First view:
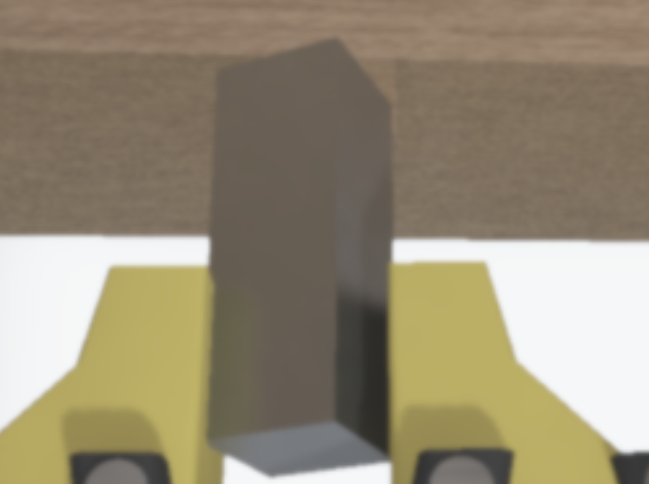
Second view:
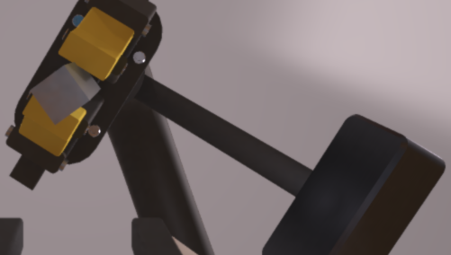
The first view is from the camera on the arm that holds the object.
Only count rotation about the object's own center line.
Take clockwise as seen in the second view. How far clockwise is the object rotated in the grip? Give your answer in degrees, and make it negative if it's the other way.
23
